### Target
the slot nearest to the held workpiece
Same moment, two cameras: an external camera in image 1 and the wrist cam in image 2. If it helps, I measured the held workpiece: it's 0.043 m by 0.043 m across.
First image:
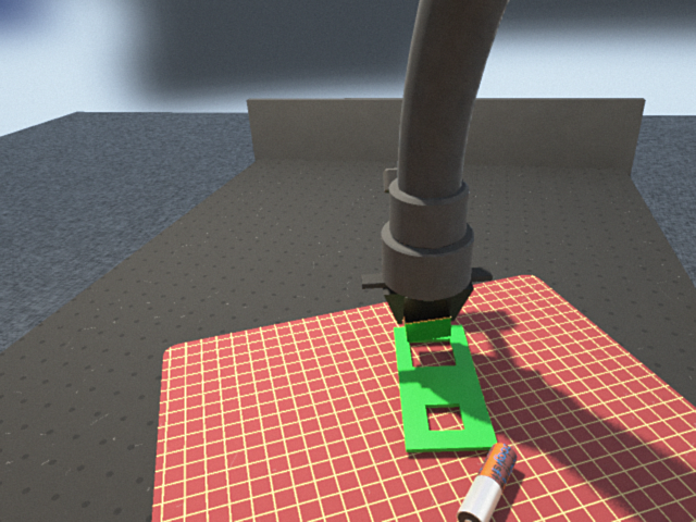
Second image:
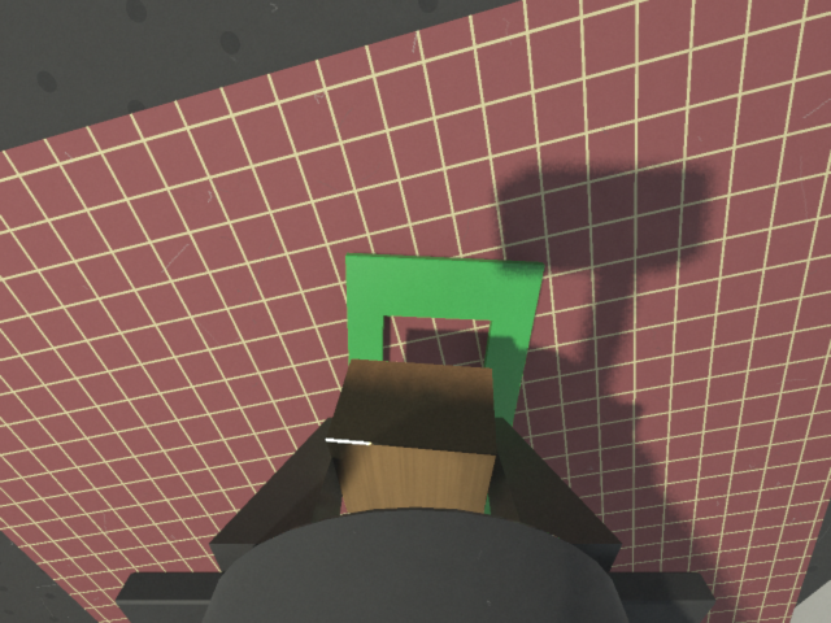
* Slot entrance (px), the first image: (431, 352)
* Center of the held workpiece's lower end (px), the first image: (425, 322)
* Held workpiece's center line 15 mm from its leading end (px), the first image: (424, 312)
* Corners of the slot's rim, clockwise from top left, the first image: (408, 339), (450, 338), (457, 365), (412, 367)
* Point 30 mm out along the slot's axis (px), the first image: (432, 328)
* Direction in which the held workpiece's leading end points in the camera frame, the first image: [0.14, 0.73, 0.67]
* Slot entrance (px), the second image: (434, 364)
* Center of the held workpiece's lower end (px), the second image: (420, 405)
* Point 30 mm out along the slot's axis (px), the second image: (437, 411)
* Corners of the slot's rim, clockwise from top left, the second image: (382, 315), (492, 320), (479, 407), (381, 403)
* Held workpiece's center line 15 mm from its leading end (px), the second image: (416, 445)
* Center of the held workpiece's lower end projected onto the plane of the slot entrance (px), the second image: (419, 353)
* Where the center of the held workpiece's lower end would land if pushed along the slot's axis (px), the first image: (425, 349)
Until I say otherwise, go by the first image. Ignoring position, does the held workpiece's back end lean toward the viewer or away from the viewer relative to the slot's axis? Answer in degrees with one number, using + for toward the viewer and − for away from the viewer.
+15
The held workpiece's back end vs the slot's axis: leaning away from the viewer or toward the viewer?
Toward
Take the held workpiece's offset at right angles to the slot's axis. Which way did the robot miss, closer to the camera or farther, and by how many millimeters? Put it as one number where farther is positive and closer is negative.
+4.1 mm
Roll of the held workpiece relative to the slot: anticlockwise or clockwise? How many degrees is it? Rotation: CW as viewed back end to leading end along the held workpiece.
Anticlockwise, 3°
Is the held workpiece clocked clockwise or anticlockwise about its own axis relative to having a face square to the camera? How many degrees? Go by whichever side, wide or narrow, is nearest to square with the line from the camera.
Anticlockwise, 6°
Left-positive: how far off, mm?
6.8 mm
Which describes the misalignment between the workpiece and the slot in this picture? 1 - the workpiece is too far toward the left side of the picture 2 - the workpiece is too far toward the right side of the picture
1
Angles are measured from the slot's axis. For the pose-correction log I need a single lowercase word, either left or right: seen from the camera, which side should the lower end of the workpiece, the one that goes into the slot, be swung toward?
left
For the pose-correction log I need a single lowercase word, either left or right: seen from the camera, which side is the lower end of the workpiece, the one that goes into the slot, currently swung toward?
right
